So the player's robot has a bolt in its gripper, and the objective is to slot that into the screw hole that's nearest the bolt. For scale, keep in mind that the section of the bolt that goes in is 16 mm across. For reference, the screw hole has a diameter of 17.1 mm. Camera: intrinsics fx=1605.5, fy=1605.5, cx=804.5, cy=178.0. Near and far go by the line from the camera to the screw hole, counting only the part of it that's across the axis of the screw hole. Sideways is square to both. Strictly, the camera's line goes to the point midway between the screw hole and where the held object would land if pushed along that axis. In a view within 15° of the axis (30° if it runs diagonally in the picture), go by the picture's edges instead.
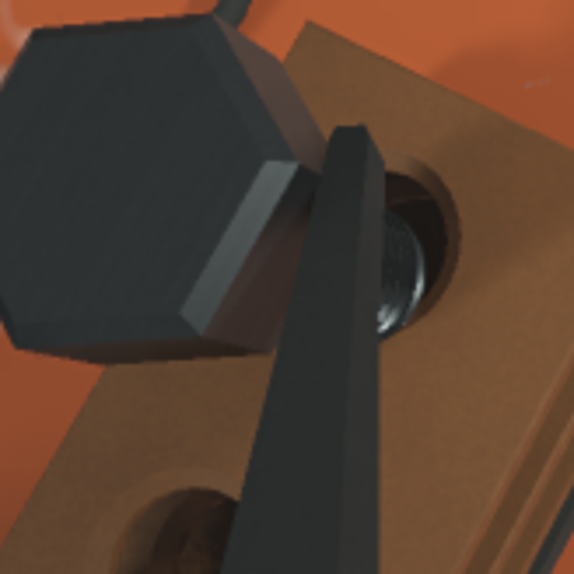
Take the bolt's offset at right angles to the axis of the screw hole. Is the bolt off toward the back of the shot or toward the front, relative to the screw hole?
Toward the front

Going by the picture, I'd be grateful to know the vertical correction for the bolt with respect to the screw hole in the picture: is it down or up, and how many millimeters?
Up, 3.6 mm

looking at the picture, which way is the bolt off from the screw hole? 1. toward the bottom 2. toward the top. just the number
1

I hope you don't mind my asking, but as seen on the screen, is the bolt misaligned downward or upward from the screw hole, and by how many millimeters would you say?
Downward, 3.6 mm
